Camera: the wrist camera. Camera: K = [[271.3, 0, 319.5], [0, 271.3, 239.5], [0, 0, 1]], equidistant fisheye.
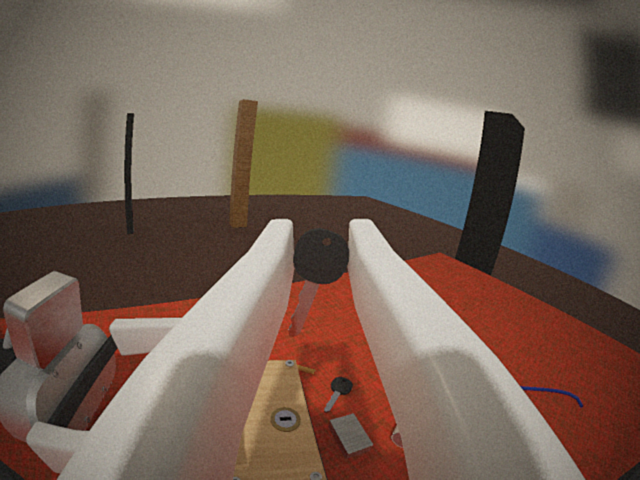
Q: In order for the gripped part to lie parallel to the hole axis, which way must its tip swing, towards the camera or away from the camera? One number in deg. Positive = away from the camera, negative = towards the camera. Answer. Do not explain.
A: 6
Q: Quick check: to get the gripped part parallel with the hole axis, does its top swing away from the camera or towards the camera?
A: Towards
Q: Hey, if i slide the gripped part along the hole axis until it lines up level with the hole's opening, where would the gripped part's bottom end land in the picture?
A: [284, 412]
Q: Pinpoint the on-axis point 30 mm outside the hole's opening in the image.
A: [288, 388]
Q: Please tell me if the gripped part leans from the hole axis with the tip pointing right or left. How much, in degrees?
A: Left, 13°
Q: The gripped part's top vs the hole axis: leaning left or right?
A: Right
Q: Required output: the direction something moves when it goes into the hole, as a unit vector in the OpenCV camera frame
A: [-0.13, 0.94, 0.32]
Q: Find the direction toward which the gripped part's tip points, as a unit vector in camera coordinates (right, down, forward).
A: [-0.34, 0.92, 0.19]
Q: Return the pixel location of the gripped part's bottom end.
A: [291, 334]
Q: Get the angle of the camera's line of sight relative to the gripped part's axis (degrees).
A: 58°
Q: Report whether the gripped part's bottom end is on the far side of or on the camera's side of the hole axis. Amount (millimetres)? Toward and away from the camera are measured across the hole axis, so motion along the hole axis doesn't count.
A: Far side, 4.9 mm
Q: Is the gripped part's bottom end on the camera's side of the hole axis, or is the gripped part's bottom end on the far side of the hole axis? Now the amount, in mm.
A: Far side, 4.9 mm
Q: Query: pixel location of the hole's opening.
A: [285, 418]
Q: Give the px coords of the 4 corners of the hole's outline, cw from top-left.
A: [279, 417], [291, 416], [291, 420], [279, 421]
